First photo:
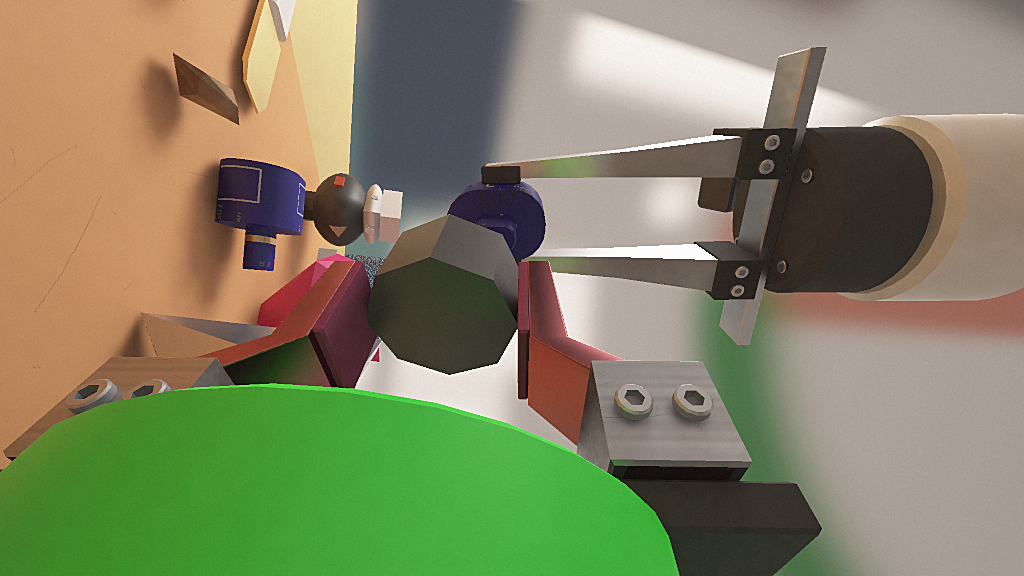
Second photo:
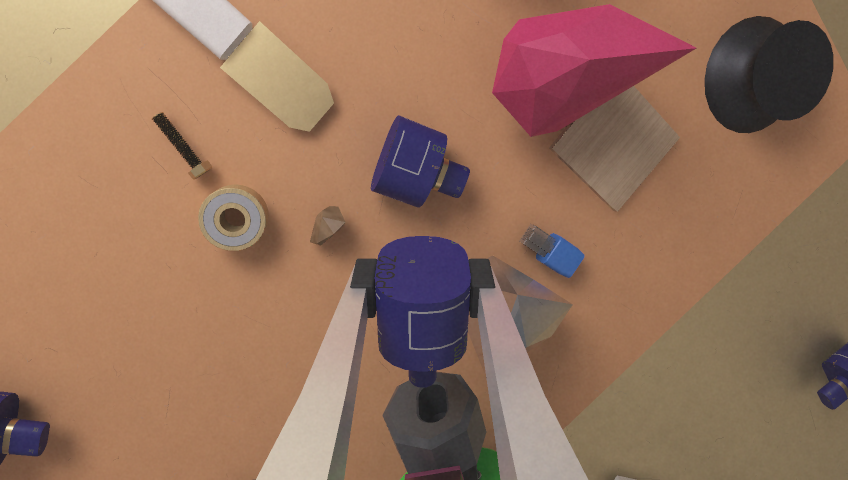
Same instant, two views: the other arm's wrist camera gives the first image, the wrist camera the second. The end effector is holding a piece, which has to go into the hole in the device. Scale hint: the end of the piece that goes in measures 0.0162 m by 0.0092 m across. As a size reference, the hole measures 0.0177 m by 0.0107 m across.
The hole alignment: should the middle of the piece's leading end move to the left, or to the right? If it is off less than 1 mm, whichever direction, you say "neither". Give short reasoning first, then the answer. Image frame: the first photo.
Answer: Tip at (492,239), hole at (458,274)
Gap along the axis ≈ 23.6 mm
Pushed straight in, it lands at (482,280)
Its miss has a component of 25.3 px to the right
Scale that way ≈ 3.51 px/mm
Offset = 25.3 / 3.51 = 7.2 mm
=> Left
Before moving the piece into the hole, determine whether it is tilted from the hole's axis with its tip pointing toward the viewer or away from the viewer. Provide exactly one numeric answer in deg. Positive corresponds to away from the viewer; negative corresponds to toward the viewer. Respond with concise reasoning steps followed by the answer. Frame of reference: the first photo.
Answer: Tip at (492,239)
30 mm back along its center line: (498,219)
If it were straight, that would be at (500,202)
The difference has a component of 16.1 px away from the viewer
At about 2.26 px/mm, that's 16.1 / 2.26 = 7.1 mm
Its back end leans asin(7.1 / 30) = 14° that way, so its tip points toward the viewer
=> -14
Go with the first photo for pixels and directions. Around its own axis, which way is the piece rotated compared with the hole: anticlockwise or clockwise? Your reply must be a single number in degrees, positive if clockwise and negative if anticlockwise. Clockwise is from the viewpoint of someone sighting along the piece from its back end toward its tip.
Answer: +1
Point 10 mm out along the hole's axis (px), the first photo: (464,256)
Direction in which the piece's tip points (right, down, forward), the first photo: [-0.03, 0.39, -0.92]
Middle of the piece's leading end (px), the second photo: (422,370)
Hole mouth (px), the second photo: (432,401)
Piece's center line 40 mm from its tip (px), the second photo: (422,270)
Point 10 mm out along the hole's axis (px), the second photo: (426,383)
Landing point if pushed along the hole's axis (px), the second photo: (437,415)
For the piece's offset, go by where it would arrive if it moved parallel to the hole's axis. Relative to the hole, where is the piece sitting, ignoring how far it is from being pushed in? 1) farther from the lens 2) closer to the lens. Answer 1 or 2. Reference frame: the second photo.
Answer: 2
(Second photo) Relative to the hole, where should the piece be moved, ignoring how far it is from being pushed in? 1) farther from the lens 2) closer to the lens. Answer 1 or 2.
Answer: 1
